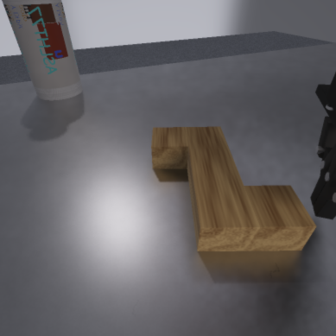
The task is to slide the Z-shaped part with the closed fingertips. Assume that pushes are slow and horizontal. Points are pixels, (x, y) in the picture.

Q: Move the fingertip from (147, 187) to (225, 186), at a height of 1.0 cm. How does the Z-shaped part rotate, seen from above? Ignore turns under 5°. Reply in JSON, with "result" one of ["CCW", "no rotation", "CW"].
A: {"result": "CCW"}
